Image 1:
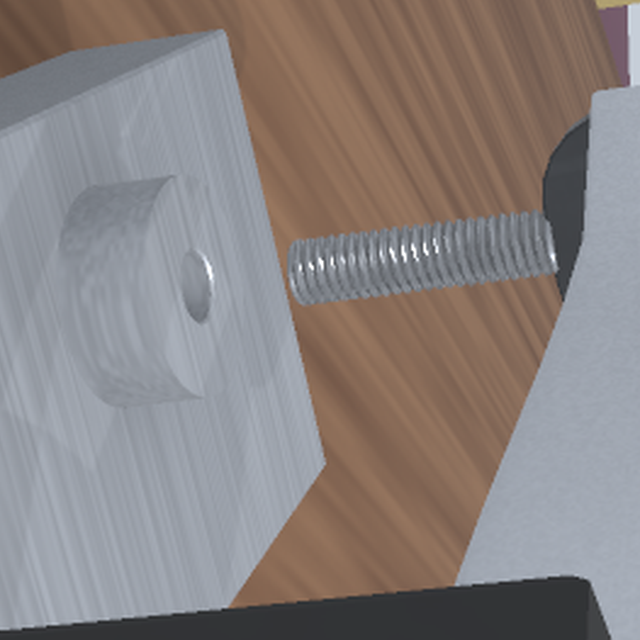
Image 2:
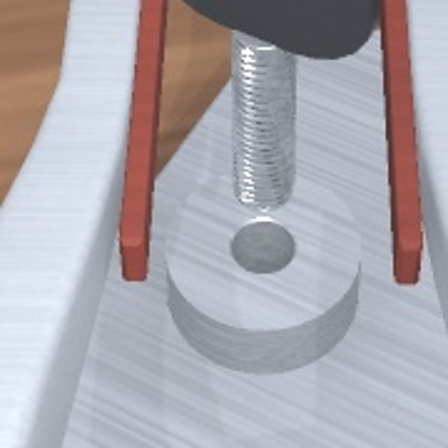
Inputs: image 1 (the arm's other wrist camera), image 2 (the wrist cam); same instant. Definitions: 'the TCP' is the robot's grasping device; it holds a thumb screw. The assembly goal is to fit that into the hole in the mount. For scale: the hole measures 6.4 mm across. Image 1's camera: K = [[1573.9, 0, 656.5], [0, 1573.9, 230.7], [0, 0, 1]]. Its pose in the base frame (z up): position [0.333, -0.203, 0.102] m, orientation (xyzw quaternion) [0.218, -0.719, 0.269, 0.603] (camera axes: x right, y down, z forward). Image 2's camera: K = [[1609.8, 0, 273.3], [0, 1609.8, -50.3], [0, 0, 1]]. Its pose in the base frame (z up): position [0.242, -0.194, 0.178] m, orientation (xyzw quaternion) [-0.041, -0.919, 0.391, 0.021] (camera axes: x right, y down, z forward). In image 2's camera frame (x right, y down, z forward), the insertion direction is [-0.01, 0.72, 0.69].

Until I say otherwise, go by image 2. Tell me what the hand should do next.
It's lined up and straight, so slide it straight in.
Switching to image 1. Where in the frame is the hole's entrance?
(198, 285)
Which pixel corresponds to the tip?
(298, 273)
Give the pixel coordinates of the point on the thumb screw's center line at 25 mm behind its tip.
(577, 237)
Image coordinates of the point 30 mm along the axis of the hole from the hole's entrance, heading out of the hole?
(529, 244)
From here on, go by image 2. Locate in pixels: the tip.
(263, 188)
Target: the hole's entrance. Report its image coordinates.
(263, 245)
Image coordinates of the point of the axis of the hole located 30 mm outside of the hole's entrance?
(264, 43)
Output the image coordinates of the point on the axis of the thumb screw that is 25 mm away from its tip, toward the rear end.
(264, 9)
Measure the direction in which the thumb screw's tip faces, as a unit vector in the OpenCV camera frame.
[-0.01, 0.72, 0.69]
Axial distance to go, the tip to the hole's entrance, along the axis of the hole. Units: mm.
9.3 mm
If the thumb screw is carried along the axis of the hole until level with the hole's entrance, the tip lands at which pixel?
(263, 245)
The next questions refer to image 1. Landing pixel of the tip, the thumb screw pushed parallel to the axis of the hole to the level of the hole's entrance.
(198, 285)
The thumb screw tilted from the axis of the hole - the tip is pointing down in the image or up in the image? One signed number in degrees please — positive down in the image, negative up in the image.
0.0
